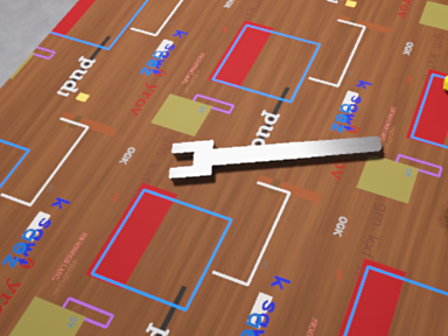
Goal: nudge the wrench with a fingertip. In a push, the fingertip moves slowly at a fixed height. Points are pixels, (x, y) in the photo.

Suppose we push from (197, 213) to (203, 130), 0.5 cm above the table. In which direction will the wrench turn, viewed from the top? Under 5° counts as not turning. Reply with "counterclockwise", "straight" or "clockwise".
clockwise
